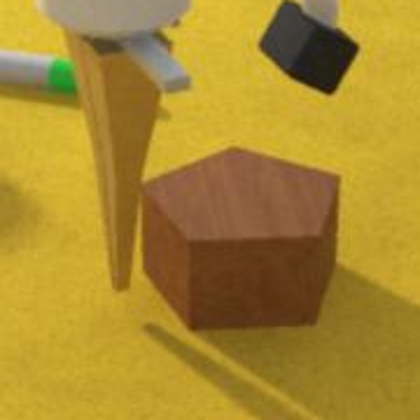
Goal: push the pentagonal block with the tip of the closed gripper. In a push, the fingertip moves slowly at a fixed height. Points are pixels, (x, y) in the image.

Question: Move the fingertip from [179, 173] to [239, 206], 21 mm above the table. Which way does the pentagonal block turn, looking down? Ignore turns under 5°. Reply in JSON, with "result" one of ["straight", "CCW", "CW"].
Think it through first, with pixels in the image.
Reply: In the image, it goes mostly right.
The center of mass is at [243, 239].
The push's line passes above the center of mass.
Pushing right, above the center of mass, turns it clockwise.
Answer: {"result": "CW"}
